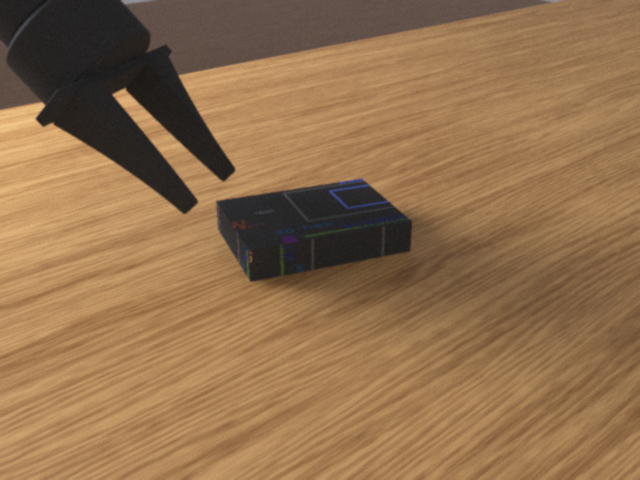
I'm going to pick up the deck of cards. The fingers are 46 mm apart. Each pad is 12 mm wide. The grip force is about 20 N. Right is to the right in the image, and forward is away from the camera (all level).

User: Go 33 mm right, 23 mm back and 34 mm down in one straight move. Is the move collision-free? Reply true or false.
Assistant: false
